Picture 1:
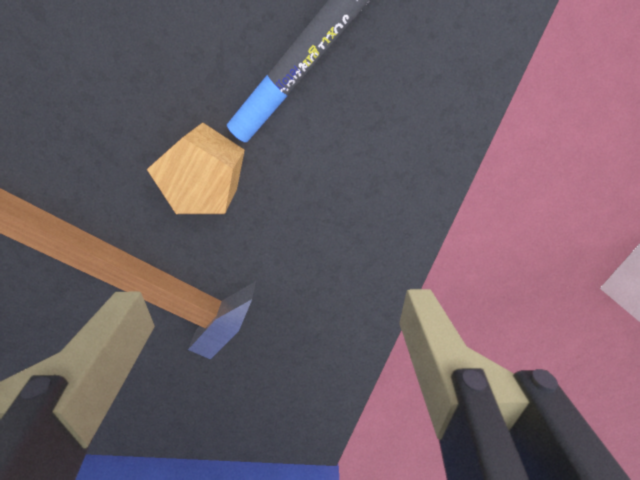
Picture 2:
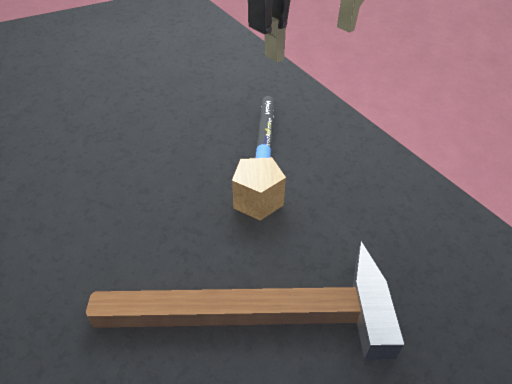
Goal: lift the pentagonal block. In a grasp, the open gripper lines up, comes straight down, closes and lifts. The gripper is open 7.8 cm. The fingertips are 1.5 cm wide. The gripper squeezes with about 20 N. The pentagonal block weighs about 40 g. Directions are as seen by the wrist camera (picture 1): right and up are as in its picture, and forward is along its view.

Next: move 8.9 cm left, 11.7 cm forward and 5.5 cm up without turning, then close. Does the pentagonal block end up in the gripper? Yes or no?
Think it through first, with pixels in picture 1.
Open fingertips: [114, 190] and [229, 190]
Their height above the table: 1.9 cm
Way in: a finger hits the pentagonal block at [221, 192].
Answer: No

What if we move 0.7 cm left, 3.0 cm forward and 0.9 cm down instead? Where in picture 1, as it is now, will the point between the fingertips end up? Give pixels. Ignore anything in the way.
[271, 314]

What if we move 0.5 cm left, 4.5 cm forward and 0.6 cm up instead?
[280, 274]

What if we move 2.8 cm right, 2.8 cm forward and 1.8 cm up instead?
[357, 248]

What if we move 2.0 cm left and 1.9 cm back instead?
[186, 326]

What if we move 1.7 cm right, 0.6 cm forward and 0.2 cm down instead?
[331, 309]

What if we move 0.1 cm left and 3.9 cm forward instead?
[287, 288]

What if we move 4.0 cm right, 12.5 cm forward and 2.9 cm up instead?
[357, 229]

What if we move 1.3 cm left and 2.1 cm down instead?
[234, 376]
